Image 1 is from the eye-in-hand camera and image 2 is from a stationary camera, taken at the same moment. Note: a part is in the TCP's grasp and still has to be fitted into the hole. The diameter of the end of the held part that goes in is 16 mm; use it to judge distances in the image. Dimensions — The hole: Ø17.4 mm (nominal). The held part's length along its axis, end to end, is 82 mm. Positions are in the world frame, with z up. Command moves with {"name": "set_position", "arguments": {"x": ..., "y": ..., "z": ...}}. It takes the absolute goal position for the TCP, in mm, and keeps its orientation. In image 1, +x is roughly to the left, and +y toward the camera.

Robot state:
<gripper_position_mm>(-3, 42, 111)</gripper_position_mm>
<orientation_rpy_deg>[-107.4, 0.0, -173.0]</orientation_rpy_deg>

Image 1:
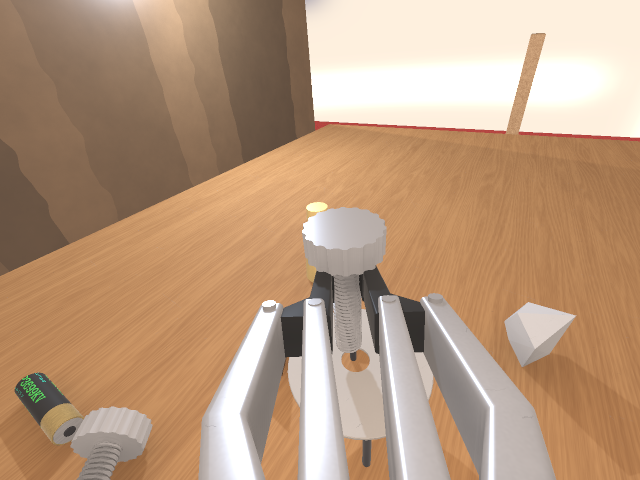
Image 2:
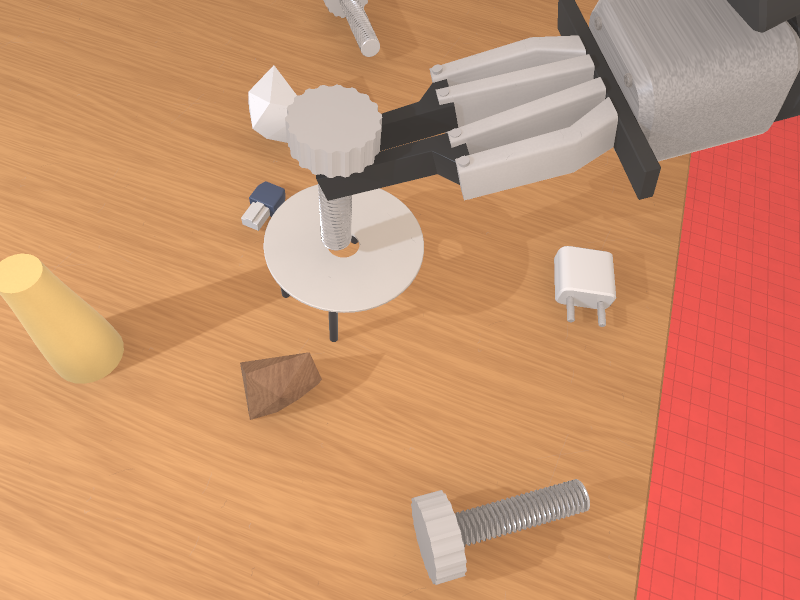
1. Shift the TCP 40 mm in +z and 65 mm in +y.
{"name": "set_position", "arguments": {"x": -3, "y": 107, "z": 151}}
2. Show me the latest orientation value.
[-107.4, 0.0, -173.0]
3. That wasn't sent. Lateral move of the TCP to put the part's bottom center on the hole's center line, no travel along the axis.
{"name": "set_position", "arguments": {"x": -7, "y": 46, "z": 111}}
